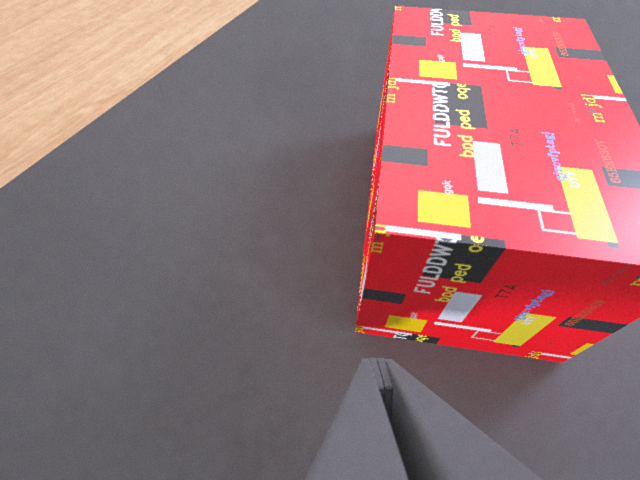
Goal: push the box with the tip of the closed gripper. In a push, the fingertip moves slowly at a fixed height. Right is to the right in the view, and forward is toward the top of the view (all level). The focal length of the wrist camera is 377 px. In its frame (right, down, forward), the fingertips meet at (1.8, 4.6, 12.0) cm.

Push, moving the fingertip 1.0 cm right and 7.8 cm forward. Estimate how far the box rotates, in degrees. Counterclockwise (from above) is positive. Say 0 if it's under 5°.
-13
